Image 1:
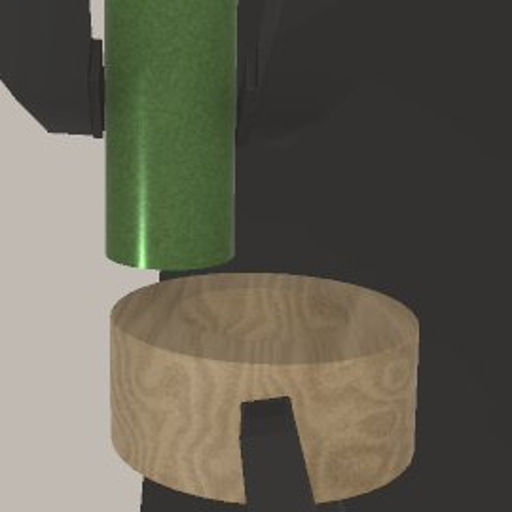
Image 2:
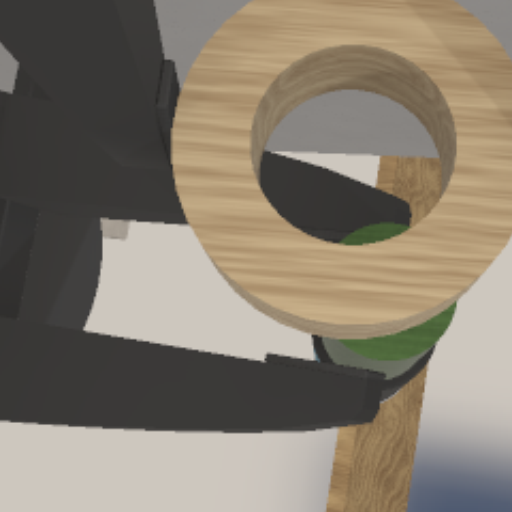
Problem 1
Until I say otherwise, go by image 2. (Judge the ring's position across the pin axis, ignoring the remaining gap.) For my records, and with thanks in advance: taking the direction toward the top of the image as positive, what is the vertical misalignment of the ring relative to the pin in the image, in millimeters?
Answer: +16 mm

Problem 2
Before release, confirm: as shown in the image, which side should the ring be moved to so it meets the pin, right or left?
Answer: Right
